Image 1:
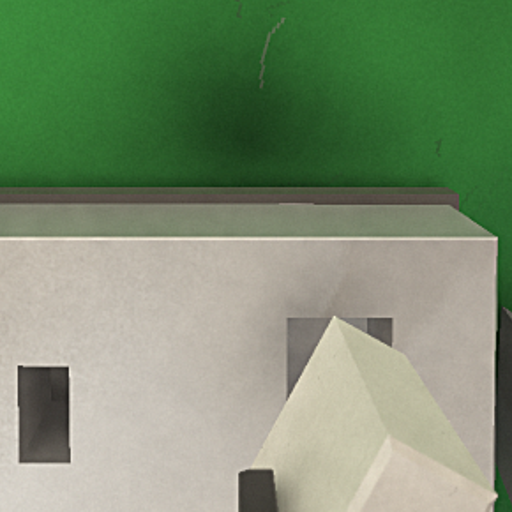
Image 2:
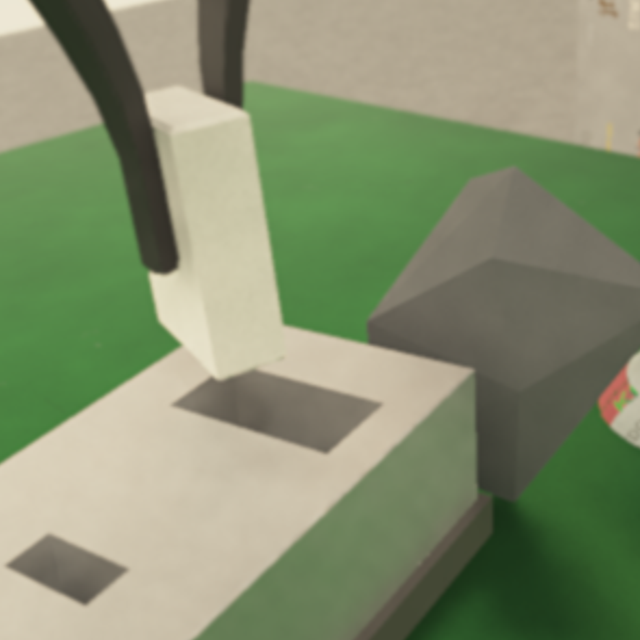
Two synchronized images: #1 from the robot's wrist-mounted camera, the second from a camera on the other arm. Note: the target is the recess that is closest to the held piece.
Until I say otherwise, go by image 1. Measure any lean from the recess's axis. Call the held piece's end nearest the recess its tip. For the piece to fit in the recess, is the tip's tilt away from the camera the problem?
Yes
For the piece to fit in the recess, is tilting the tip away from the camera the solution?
No
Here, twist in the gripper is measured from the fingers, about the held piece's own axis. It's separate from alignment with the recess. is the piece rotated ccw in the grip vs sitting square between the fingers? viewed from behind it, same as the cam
no
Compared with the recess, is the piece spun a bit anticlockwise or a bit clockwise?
clockwise
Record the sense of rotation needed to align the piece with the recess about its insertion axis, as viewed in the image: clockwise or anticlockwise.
anticlockwise
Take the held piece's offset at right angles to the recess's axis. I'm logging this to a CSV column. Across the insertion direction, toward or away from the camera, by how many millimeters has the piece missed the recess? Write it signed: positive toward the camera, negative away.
7.2
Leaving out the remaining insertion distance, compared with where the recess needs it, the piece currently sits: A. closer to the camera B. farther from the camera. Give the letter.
A
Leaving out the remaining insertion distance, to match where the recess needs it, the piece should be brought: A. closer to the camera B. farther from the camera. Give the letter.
B
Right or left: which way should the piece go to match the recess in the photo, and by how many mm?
Right, 2.3 mm
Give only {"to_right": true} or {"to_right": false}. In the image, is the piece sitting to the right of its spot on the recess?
{"to_right": false}
